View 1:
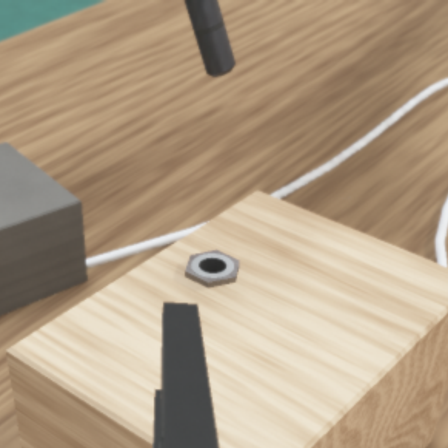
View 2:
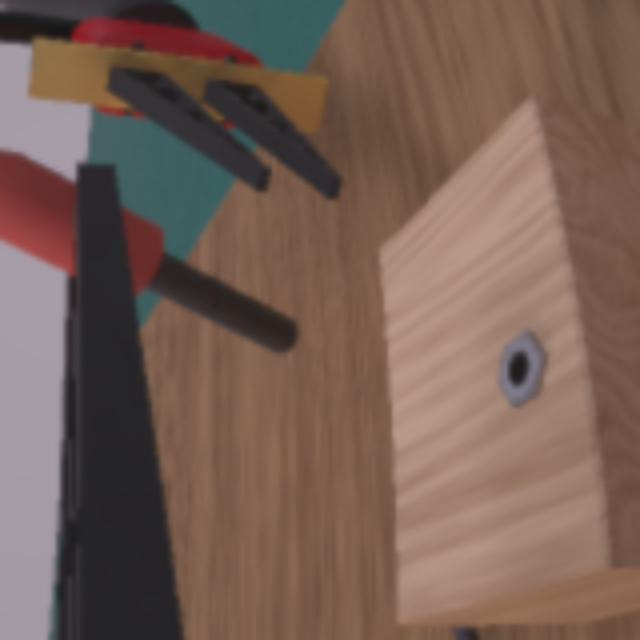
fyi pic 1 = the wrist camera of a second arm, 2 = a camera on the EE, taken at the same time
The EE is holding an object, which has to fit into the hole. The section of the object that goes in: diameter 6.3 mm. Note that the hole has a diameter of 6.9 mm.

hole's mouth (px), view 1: (212, 265)
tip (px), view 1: (222, 72)
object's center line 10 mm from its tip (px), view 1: (207, 24)
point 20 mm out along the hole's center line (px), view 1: (215, 192)
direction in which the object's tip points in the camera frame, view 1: [0.32, 0.78, 0.54]
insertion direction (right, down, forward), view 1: [0.00, 0.75, 0.66]
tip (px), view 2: (289, 339)
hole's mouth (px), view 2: (518, 368)
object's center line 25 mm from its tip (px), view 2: (167, 276)
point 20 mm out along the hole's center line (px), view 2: (429, 355)
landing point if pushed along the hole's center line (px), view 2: (520, 373)
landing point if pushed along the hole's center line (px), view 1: (213, 263)
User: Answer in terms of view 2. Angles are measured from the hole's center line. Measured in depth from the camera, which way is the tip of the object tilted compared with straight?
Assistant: Away from the camera
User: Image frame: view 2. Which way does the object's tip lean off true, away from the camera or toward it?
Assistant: Away
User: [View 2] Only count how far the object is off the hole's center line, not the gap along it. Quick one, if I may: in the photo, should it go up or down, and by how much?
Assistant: Up, 0.7 mm
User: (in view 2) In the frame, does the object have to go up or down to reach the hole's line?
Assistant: It has to go up in the frame.
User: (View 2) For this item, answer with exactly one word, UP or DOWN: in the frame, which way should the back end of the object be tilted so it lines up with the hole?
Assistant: DOWN
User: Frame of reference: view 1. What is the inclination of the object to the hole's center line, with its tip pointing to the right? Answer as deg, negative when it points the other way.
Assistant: 19
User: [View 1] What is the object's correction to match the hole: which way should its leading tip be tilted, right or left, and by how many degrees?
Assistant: Left, 19 degrees
